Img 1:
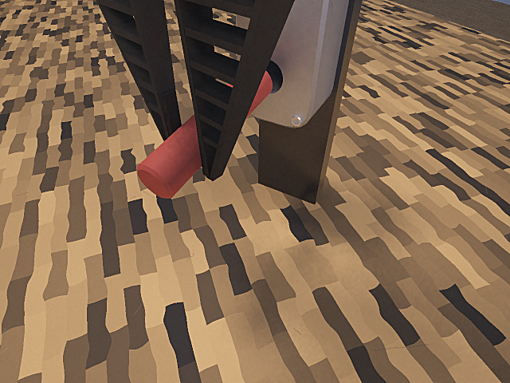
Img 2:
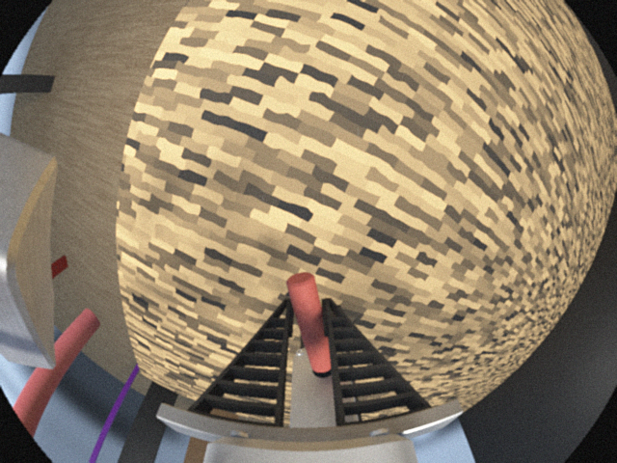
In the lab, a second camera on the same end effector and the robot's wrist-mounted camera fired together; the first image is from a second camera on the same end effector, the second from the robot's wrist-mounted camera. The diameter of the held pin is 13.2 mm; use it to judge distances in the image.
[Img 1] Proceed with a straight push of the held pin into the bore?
No. Tilt the held pin's back end 4.7 deg toward the top of the picture and 7.8 deg nearer to the camera, pivoting on its tip. Move the held pin 1.2 mm toward the bottom of the picture. Then slide it straight in.
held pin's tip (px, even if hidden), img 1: x=258, y=79
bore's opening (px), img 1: x=266, y=76
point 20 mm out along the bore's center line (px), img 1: x=240, y=97
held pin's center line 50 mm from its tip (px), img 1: x=173, y=163
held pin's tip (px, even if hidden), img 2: x=322, y=365
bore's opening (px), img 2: x=323, y=368
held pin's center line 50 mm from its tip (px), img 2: x=304, y=294
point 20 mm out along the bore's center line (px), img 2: x=316, y=350
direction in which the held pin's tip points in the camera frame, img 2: [0.20, 0.95, 0.22]
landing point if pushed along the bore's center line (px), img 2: x=324, y=369
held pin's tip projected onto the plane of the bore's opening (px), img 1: x=265, y=73

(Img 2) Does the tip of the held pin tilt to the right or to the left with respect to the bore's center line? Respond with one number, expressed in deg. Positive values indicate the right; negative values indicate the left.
-4.5
